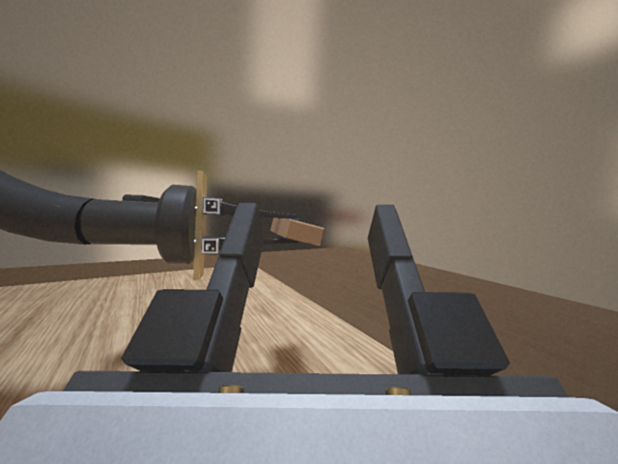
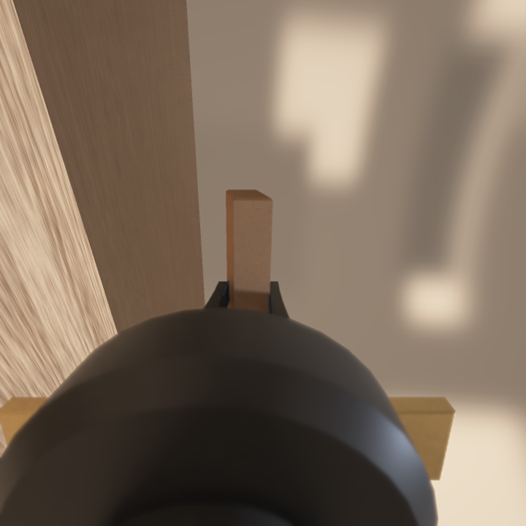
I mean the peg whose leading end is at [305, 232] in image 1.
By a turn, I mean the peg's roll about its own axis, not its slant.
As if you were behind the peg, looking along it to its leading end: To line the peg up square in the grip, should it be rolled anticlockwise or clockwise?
Clockwise
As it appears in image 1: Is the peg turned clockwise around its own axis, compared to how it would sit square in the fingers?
Yes
